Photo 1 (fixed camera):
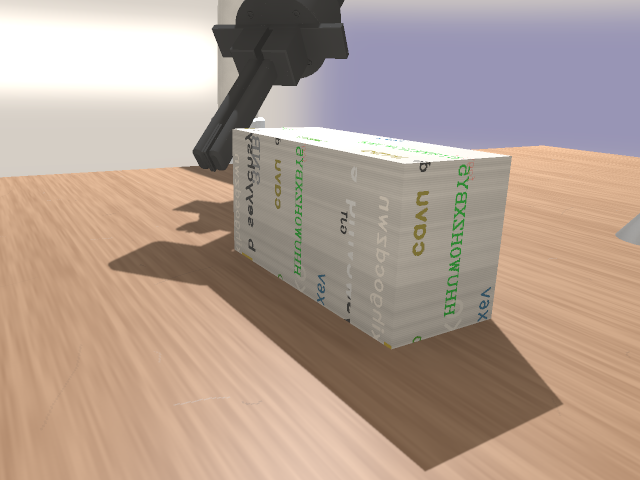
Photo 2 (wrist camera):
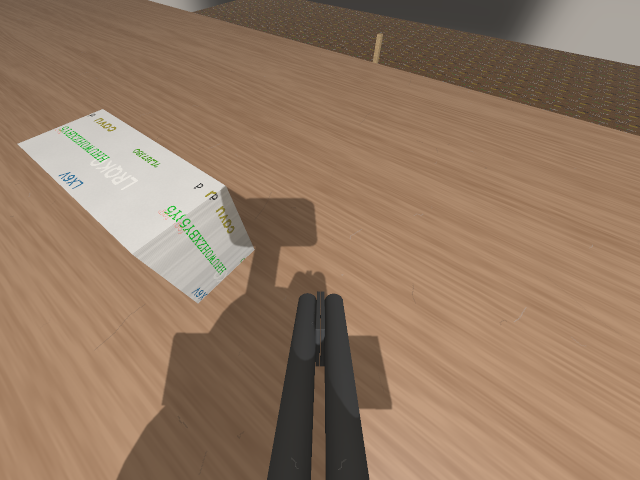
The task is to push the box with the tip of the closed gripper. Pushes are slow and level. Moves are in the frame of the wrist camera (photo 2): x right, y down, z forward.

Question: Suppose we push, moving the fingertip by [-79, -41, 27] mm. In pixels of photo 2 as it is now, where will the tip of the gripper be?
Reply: [177, 219]

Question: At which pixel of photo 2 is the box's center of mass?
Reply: [148, 202]

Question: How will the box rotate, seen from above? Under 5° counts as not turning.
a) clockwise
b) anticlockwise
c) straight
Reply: c
